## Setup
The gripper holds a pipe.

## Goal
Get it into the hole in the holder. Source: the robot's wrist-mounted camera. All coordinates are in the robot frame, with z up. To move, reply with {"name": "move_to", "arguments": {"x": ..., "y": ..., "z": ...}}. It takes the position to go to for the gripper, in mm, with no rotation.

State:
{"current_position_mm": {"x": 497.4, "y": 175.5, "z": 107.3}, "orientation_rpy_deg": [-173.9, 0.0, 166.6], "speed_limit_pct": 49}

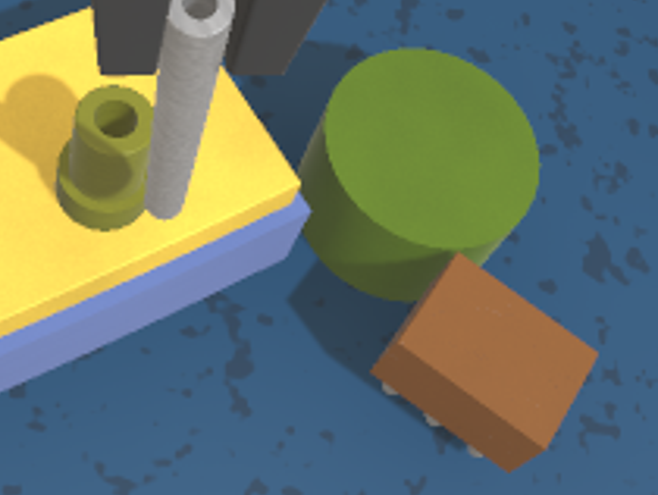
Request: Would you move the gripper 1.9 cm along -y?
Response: {"name": "move_to", "arguments": {"x": 497.4, "y": 156.5, "z": 107.3}}
